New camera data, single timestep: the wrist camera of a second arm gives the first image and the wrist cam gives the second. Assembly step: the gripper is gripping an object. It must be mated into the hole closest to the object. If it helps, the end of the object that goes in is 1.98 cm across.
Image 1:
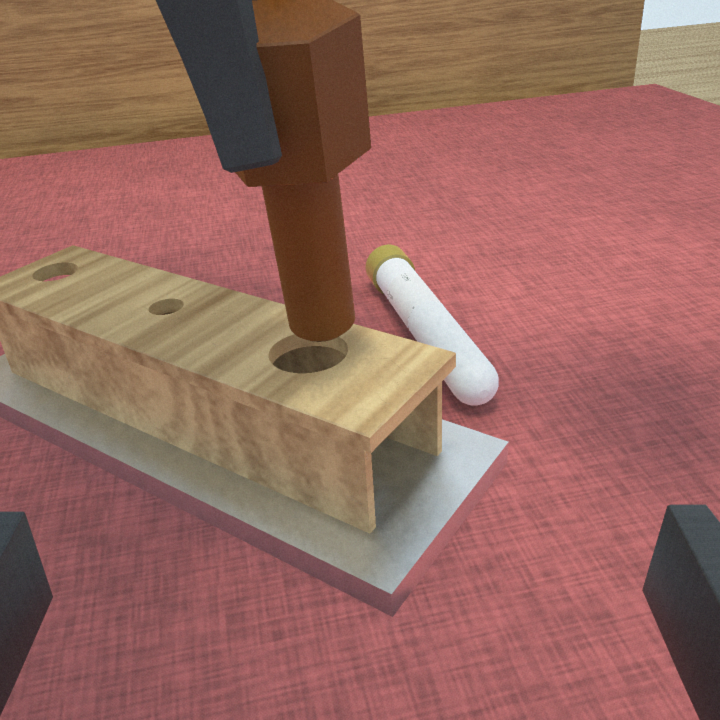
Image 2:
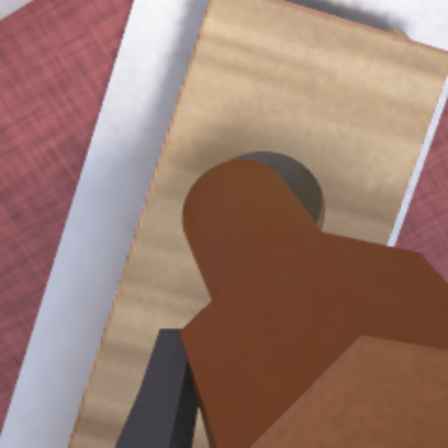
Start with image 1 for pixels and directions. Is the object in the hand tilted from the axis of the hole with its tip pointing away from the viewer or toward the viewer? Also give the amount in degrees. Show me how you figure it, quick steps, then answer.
If it were straight, the object would be seen about 61° from end-on
It's seen about 52° from end-on
Its rear end leans 61 - 52 = 9° toward the viewer, so its tip points away from the viewer
=> Away, 9°

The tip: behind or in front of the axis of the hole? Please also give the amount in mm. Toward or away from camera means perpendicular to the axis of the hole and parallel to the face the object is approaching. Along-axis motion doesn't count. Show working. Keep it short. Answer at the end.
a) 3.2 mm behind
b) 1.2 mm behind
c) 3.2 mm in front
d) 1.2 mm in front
Image 1: tip at (322,324), hole at (308,351)
Image 2: tip at (235,209), hole at (261,212)
Let g be the gap along the axis, d the offset away from image 1's camera, and s the offset to the right in image 1
s ≈ 5.1 mm
In image 1 it looks 7.4 mm out along the axis: 0.86 g + 0.51 d - 0.01 s = 7.4
In image 2 it looks -4.4 mm across the axis (right is positive): -0.97 d - 0.25 s = -4.4
Solving: g = 6.8 mm, d = 3.2 mm
=> a

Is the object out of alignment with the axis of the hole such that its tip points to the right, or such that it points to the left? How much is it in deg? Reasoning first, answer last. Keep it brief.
Tip at (322,324)
50 mm back along its center line: (298,169)
If it were straight, that would be at (306,157)
The difference has a component of 9.4 px to the left
At about 3.91 px/mm, that's 9.4 / 3.91 = 2.4 mm
Its rear end leans asin(2.4 / 50) = 3° that way, so its tip points to the right
=> Right, 3°

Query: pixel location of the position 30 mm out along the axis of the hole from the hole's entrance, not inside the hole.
(297,258)

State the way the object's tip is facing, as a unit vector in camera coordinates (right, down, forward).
[0.09, 0.75, 0.66]

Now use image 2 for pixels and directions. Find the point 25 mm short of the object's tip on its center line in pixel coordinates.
(266,265)

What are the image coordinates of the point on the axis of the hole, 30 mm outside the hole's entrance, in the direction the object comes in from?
(271,284)

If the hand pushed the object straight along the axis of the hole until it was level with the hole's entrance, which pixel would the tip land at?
(234,195)

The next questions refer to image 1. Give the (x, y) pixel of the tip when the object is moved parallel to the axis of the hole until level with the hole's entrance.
(324,344)
